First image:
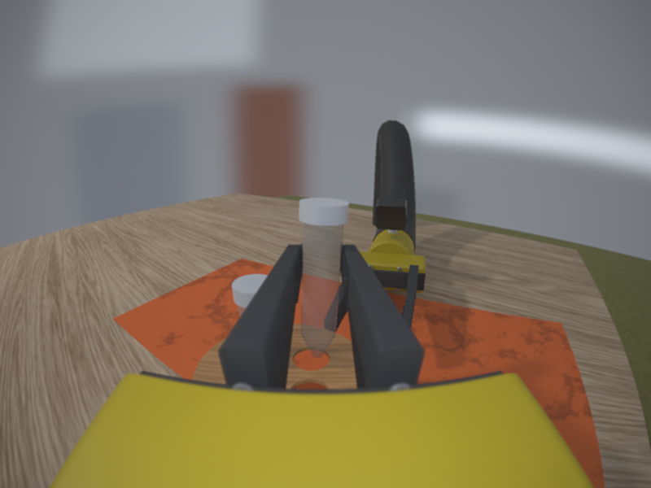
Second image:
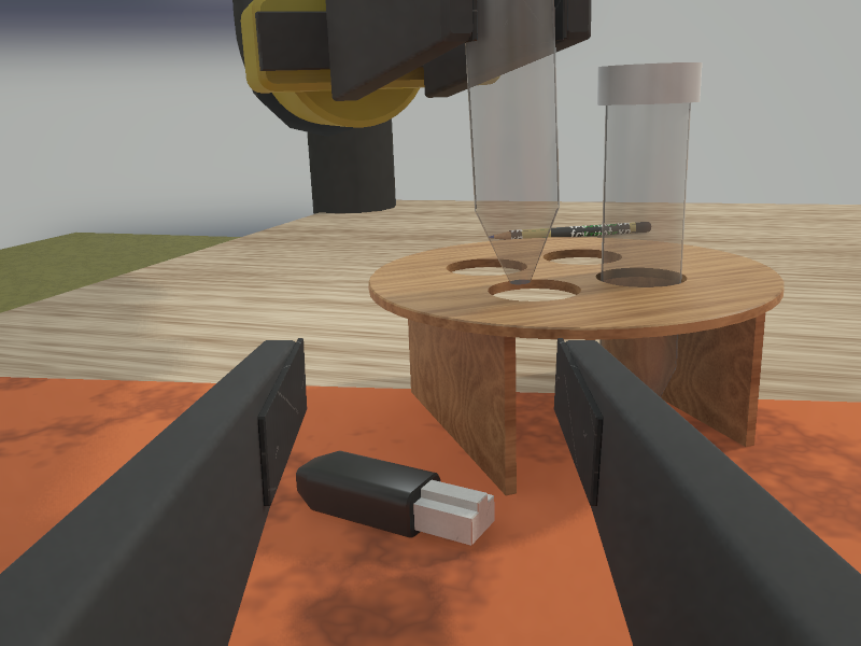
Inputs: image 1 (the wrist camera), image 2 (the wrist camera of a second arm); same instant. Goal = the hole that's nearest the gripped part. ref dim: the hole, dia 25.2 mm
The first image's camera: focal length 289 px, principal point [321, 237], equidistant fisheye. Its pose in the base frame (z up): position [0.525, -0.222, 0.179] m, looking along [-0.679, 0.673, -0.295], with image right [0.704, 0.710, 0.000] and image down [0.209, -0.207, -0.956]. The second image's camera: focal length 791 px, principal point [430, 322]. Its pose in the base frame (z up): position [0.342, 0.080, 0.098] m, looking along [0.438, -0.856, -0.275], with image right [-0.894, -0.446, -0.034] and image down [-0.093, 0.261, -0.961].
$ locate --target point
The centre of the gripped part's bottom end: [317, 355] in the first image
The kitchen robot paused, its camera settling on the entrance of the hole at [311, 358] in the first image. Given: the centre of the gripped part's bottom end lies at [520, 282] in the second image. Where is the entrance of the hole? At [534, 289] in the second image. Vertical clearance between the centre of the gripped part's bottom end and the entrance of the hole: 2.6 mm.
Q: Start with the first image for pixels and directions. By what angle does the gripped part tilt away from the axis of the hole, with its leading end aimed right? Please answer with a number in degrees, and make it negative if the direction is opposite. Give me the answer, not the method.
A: -2
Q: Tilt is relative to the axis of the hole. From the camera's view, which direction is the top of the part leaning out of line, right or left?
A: Right
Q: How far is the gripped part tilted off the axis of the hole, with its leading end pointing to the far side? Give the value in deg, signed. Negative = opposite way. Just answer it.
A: 0
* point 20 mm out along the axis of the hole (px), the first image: [310, 335]
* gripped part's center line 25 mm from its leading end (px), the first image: [318, 325]
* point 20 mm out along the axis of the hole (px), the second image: [534, 216]
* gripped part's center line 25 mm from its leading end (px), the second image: [516, 188]
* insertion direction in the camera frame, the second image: [0.03, 0.96, 0.28]
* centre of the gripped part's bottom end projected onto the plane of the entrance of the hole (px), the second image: [520, 291]
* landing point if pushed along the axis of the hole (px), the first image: [317, 358]
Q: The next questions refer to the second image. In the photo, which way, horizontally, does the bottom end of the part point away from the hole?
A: Right
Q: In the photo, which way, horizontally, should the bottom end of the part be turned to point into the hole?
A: Left
